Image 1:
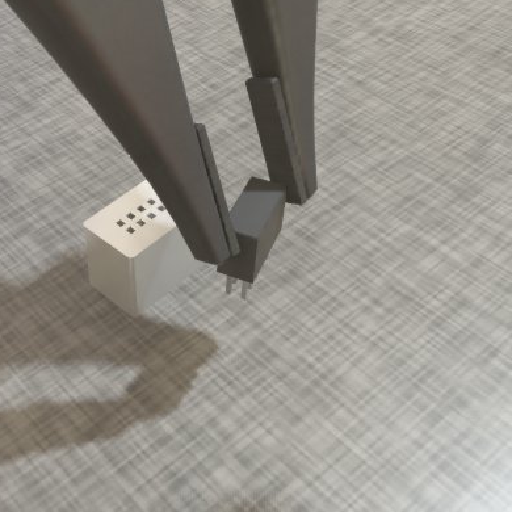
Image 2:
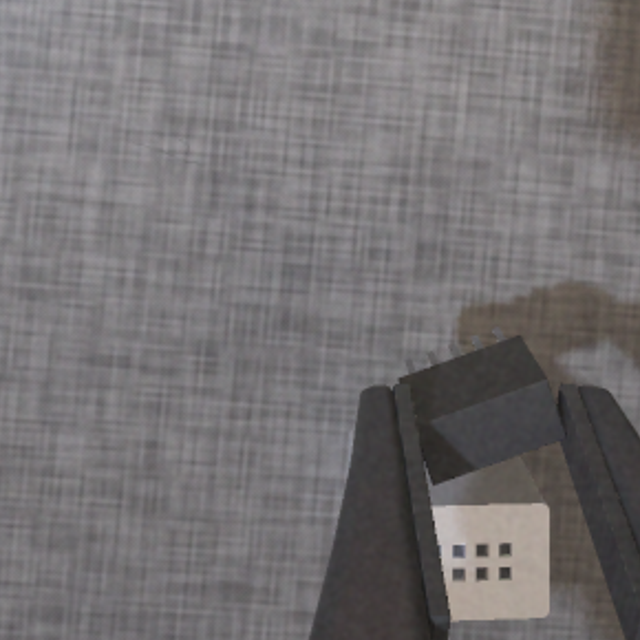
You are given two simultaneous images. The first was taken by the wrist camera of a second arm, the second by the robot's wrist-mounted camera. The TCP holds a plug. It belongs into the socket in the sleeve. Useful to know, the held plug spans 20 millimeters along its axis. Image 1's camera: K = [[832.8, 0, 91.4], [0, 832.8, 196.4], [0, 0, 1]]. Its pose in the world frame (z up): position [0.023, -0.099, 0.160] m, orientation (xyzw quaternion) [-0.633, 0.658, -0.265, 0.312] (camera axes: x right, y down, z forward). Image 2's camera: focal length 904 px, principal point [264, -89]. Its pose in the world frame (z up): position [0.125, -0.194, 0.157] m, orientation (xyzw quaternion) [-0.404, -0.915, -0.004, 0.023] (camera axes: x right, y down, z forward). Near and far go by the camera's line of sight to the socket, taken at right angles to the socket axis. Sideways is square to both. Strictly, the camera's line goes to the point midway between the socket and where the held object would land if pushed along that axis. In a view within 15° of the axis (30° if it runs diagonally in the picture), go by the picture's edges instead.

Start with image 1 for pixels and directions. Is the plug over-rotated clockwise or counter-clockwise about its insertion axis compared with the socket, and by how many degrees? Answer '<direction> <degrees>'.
counter-clockwise 20
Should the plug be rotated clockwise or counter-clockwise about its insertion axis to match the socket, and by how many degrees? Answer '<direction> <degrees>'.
clockwise 20
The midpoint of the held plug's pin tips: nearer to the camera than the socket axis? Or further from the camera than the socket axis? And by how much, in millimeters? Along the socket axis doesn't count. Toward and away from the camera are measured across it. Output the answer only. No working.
20.3 mm nearer
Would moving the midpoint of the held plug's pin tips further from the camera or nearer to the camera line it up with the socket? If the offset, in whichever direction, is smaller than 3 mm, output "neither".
Further
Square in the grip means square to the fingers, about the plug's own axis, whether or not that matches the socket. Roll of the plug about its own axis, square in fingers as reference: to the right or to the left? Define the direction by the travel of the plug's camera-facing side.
Right
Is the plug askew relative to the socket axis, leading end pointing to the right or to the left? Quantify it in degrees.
1° left
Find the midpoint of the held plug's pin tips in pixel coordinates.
[247, 274]
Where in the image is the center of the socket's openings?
[146, 211]
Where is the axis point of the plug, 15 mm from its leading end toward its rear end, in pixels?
[252, 224]
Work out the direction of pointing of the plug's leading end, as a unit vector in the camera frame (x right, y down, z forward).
[0.05, 0.76, 0.65]
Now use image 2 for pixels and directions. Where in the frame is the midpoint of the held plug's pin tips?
[456, 357]
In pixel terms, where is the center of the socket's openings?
[459, 563]
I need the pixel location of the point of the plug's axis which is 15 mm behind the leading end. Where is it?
[481, 412]
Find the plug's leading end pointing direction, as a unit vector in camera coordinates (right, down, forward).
[-0.01, 0.01, 1.00]
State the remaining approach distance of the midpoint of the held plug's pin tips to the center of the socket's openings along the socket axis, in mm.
0.5 mm
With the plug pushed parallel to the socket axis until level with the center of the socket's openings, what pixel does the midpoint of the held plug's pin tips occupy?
[455, 356]
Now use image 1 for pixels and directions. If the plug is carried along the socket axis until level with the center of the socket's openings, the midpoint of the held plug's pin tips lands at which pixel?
[247, 275]
